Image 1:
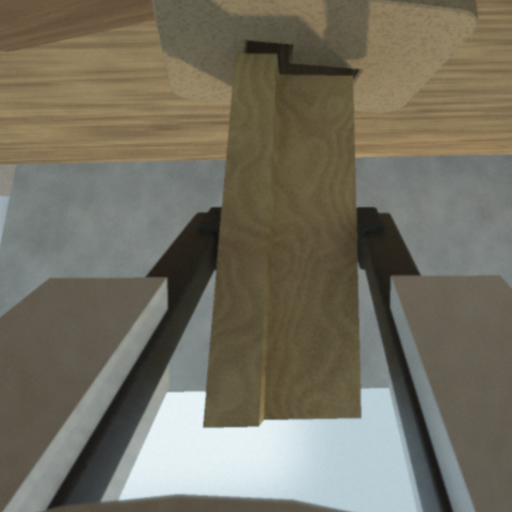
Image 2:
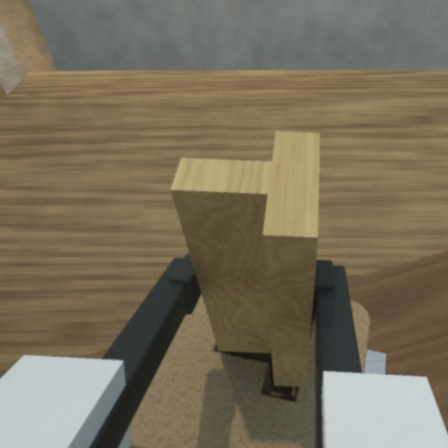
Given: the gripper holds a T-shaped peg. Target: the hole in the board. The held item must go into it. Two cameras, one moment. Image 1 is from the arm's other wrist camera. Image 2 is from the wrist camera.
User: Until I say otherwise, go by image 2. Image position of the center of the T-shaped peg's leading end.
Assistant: [264, 339]
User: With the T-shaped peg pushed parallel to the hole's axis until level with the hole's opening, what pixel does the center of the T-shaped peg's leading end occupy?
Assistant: [264, 343]
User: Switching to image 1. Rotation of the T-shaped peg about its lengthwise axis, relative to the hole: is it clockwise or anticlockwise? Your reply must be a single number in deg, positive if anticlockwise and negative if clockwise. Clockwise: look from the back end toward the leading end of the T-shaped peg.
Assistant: 10
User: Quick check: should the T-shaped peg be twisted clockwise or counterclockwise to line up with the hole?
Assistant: clockwise
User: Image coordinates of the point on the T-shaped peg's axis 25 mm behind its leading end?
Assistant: [295, 154]
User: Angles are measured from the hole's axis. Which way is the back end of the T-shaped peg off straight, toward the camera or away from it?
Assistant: Toward the camera, by 5°.
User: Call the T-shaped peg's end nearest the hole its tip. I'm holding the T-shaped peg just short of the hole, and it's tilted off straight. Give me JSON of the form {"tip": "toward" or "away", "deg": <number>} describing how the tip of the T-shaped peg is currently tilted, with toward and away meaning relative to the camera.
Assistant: {"tip": "away", "deg": 5}
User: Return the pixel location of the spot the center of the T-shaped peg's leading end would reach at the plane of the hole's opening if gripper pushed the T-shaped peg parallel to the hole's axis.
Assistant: [297, 75]
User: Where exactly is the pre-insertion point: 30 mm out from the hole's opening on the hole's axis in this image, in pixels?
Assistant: [300, 161]
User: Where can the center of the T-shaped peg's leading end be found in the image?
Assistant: [297, 83]
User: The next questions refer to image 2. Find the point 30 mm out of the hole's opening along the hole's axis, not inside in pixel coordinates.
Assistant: [257, 305]
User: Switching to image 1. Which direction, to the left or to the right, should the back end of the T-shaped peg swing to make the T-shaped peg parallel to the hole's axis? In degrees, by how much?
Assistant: Right, 1°
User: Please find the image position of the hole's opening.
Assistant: [301, 73]
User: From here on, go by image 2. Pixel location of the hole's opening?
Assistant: [261, 345]
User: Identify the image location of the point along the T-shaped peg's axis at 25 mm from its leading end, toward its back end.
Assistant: [261, 310]
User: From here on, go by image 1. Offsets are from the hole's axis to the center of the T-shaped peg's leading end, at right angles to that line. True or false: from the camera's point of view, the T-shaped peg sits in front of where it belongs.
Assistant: False
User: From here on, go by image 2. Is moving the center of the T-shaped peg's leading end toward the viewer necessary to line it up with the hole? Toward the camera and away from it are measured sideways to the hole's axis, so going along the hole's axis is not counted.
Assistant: Yes
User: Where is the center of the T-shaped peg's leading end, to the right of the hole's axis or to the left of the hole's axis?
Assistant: Right
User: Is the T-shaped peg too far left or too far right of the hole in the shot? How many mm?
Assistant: Right, 1.3 mm
